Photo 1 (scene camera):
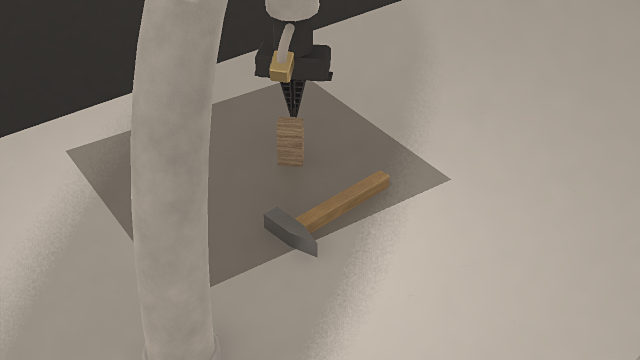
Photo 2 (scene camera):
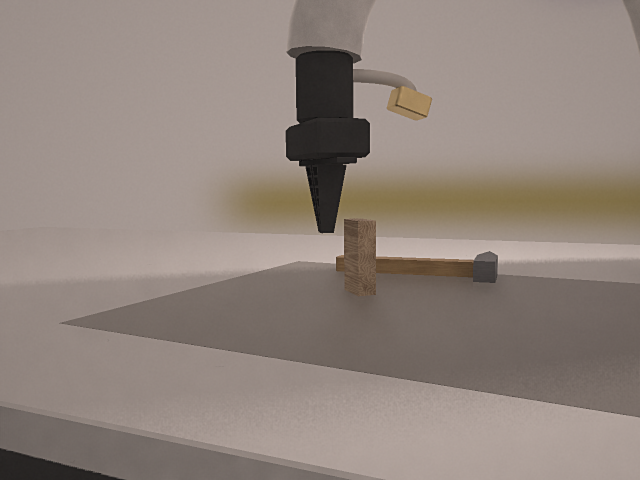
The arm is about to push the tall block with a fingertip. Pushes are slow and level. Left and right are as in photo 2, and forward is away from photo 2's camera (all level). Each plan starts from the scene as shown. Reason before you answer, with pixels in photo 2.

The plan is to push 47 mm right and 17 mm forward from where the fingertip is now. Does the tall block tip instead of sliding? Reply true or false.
Center of mass: [359, 256]
Path: [326, 232] to [369, 230]
The push is 68 mm up, and the edge of the base is 10 mm past the center of mass.
Tipping takes table friction over about 0.1, and most tables have more.
Answer: true

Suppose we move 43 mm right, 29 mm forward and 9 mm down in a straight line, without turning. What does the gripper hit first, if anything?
Path of the gripper's tip: [326, 232] to [364, 237]
Height above the table: 68 mm to 59 mm
After 21 mm, a finger hits the tall block at [346, 219].
Answer: The tall block

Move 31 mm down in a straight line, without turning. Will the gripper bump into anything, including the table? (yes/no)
Path of the gripper's tip: [326, 232] to [326, 261]
Height above the table: 68 mm to 36 mm
Nothing is in the way.
Answer: no

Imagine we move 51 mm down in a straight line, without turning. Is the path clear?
Path of the gripper's tip: [326, 232] to [326, 279]
Height above the table: 68 mm to 17 mm
Nothing is in the way.
Answer: Yes
